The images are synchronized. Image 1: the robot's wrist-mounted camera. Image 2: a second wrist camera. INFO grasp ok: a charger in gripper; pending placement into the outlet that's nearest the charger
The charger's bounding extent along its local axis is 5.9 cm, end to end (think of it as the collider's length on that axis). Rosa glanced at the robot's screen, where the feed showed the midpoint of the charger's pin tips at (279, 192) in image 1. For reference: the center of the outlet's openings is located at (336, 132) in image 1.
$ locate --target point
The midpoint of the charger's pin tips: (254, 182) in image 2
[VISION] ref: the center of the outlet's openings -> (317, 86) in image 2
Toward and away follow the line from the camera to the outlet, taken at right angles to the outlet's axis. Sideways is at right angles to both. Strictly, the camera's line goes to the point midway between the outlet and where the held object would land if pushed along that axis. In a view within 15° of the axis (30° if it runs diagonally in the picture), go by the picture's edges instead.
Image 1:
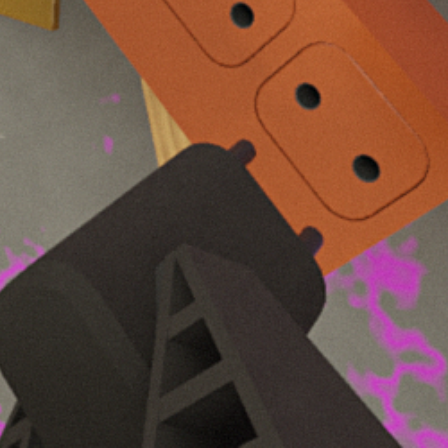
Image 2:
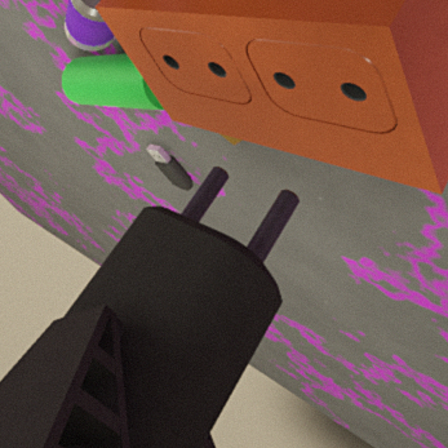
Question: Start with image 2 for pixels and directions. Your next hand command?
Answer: It's lined up and straight, so slide it straight in.
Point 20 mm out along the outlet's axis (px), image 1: (300, 170)
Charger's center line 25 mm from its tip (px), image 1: (213, 261)
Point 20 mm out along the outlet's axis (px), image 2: (276, 148)
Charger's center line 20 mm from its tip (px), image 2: (205, 258)
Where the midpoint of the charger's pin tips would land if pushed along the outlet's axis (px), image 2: (316, 86)
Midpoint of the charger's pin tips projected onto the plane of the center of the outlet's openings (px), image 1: (336, 131)
